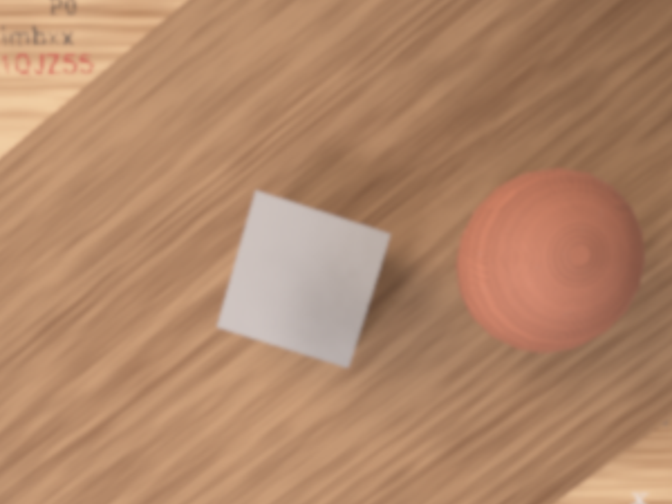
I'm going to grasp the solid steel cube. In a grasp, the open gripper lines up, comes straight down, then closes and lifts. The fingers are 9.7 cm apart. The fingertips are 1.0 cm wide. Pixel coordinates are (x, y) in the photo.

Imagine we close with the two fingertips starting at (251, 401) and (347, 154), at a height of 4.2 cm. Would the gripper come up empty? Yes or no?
No
